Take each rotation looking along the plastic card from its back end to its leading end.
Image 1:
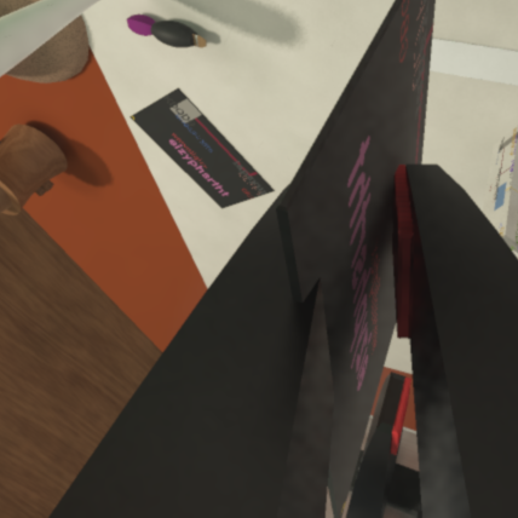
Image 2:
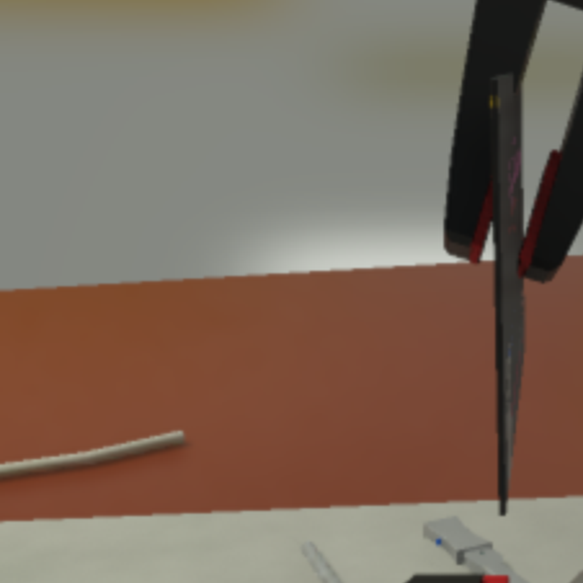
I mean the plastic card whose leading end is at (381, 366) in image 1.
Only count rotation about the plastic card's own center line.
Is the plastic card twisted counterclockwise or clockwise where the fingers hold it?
Clockwise
